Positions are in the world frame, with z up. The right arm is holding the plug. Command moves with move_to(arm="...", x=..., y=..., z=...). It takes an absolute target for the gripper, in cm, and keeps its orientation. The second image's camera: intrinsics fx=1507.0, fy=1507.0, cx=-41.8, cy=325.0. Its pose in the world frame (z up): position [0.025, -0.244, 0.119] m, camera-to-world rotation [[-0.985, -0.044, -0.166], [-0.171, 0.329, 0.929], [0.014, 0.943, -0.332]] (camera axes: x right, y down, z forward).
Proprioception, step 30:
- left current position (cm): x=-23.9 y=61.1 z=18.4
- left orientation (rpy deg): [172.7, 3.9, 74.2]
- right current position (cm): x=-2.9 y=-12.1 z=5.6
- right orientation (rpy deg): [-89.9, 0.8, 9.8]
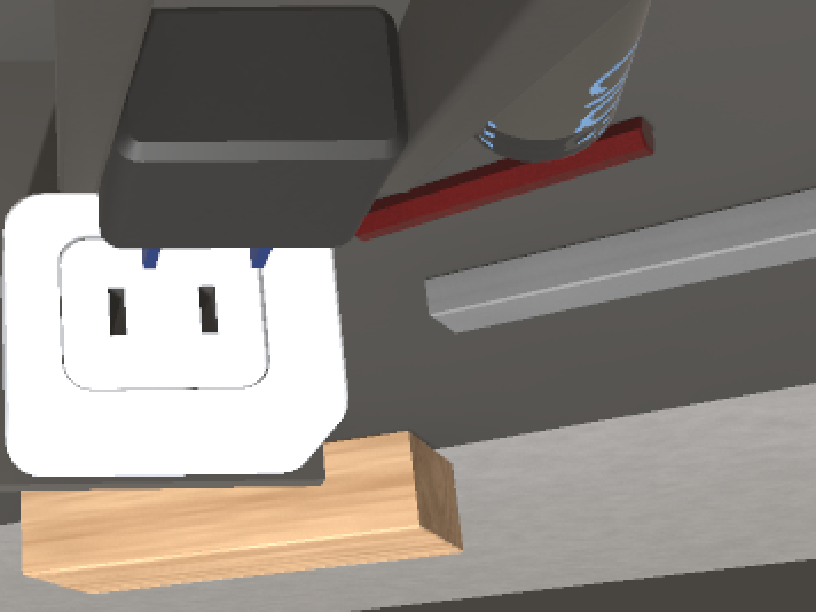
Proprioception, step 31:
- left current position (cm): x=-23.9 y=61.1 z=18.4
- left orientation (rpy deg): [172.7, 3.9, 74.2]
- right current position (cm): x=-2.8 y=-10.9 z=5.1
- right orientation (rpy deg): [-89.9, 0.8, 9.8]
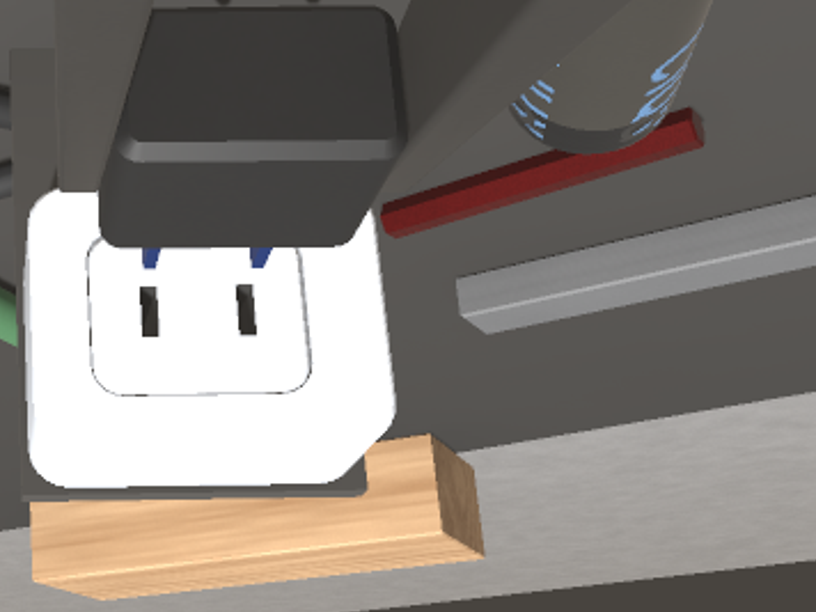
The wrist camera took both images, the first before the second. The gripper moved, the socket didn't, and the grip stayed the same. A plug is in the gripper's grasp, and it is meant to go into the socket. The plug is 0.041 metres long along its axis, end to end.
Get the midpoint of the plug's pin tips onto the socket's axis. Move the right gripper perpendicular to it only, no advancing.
move_to(arm="right", x=-3.0, y=-10.9, z=5.2)
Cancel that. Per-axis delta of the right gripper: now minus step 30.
x=0.1 y=1.2 z=-0.5
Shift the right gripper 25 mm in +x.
move_to(arm="right", x=-0.3, y=-10.9, z=5.1)
